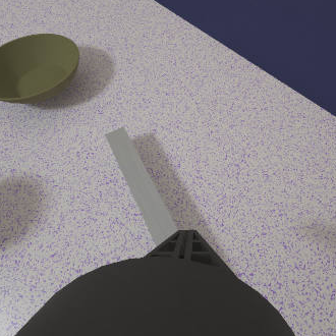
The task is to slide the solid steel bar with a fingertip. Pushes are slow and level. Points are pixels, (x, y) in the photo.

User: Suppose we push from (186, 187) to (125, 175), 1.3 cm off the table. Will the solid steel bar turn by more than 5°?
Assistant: Yes.
